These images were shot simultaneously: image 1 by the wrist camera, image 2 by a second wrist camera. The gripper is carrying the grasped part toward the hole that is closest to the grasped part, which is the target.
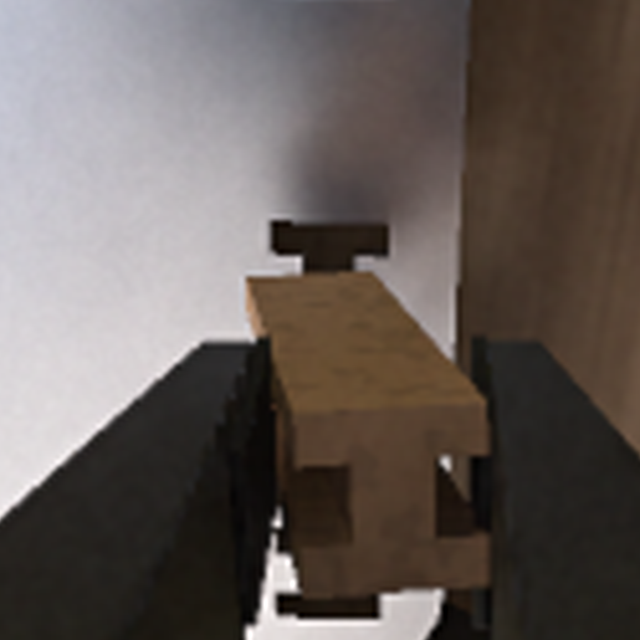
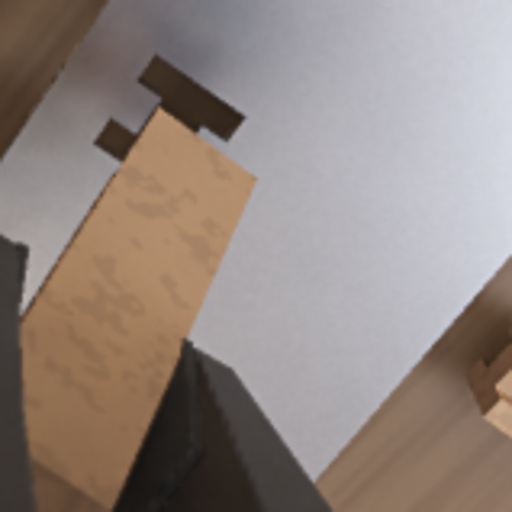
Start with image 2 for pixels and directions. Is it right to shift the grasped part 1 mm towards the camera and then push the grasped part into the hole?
Not yet. Tilt the grasped part's rear end 15 degrees right and 4 degrees towards the camera, pivoting on its tip. Then make that move, and push it straight in.

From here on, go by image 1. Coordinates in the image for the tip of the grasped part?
(311, 336)

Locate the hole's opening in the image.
(328, 278)

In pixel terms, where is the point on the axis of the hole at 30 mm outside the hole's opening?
(309, 388)

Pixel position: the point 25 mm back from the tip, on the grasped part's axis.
(336, 387)

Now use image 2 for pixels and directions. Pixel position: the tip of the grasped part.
(176, 186)

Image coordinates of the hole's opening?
(169, 130)

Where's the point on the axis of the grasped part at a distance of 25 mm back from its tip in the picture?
(119, 292)

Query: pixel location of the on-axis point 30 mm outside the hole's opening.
(176, 219)

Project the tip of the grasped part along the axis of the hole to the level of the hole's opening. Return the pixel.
(172, 136)

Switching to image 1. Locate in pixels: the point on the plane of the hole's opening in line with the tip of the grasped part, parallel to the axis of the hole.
(322, 274)
